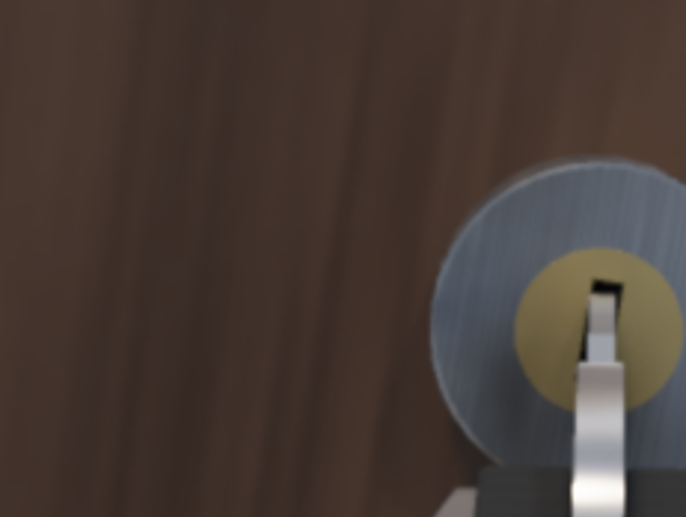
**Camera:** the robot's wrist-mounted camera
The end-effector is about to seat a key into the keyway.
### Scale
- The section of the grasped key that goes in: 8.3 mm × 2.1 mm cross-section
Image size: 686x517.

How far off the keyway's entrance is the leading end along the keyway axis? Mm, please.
Hard to tell when looking along the axis: probably 0 to 15 mm. A look from the side would settle it.
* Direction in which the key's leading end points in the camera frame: [0.01, -0.58, 0.82]
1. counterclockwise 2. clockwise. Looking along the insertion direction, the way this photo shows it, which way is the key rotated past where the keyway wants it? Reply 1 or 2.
1
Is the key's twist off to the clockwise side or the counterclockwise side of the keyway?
counterclockwise
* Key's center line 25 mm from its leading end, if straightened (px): (622, 353)
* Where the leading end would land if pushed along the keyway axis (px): (601, 306)
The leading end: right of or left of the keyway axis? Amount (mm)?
0 mm
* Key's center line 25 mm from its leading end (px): (598, 480)
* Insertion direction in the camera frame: [-0.06, -0.21, 0.98]
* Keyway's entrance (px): (599, 332)
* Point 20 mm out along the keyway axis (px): (614, 370)
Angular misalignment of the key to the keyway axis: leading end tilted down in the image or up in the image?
Up
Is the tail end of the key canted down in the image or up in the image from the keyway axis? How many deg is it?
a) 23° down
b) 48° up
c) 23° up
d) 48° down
a
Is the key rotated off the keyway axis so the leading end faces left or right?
Right
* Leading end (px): (602, 307)
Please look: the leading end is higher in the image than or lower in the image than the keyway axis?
Higher
